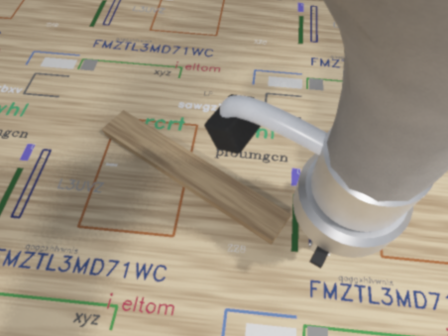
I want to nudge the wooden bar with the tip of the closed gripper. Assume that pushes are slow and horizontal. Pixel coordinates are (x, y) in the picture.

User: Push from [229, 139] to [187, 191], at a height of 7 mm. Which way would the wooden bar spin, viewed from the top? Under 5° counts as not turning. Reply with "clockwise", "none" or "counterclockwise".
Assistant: clockwise
